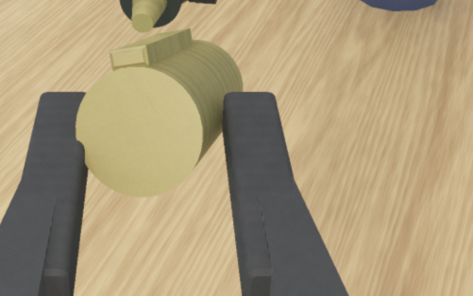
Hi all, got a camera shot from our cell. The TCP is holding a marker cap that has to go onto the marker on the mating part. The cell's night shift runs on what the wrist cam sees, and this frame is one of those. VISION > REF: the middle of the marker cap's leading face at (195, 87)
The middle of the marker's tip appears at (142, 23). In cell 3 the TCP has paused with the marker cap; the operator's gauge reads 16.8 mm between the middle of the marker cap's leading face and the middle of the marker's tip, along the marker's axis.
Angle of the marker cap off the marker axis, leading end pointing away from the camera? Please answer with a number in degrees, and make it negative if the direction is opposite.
23.8
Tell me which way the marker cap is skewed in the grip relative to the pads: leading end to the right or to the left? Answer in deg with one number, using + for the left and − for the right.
-13.6
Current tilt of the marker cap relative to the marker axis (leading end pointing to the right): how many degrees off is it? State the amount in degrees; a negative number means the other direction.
10.9
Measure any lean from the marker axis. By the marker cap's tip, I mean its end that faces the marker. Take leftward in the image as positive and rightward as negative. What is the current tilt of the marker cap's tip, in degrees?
-10.9°
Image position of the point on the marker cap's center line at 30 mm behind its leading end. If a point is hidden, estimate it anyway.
(153, 120)
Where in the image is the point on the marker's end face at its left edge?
(131, 20)
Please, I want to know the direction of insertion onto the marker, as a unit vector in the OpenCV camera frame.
[0.15, -0.48, 0.86]
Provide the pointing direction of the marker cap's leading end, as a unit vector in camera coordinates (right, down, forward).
[0.24, -0.06, 0.97]
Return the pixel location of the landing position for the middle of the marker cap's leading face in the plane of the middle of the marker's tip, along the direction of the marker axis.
(205, 36)
